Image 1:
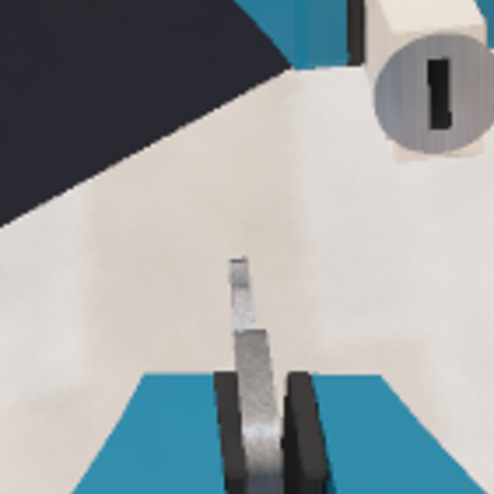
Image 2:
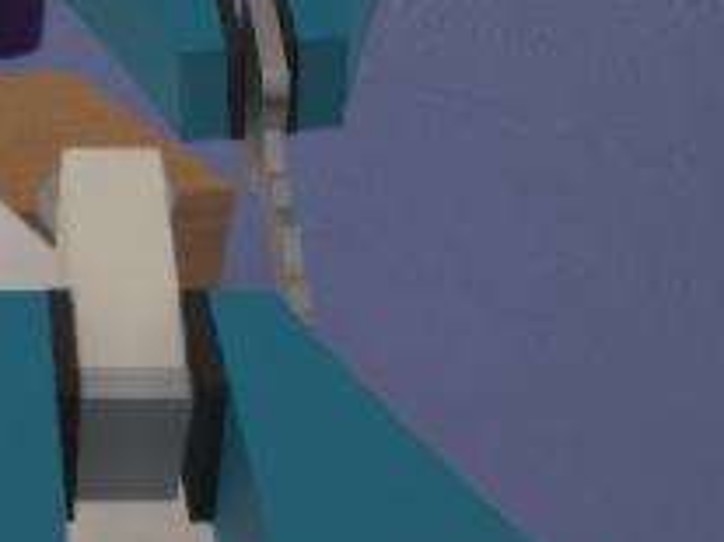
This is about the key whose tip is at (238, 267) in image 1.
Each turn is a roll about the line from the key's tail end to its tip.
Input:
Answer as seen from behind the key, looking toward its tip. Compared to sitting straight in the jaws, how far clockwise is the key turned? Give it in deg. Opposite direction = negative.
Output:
-6
